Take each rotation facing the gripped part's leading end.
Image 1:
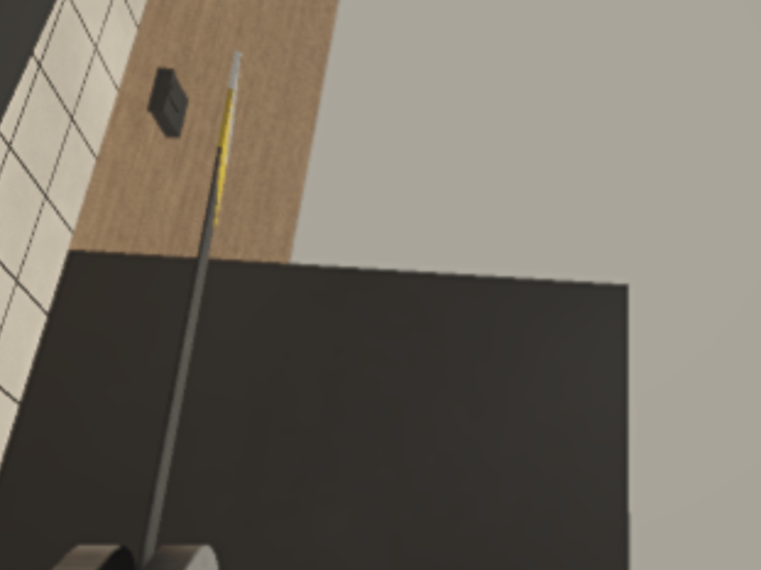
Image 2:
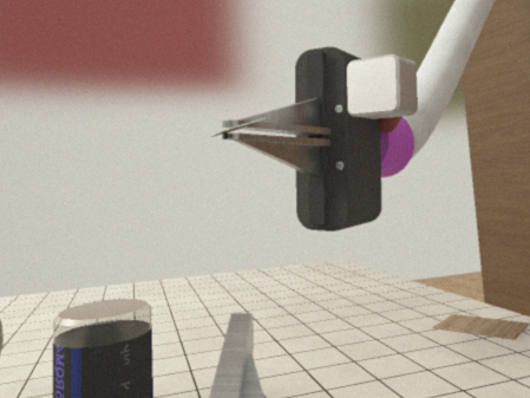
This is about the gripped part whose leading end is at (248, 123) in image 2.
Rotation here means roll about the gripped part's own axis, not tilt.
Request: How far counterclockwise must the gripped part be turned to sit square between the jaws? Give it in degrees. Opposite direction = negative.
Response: -16
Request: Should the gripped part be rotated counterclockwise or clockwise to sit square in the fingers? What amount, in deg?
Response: 16° clockwise
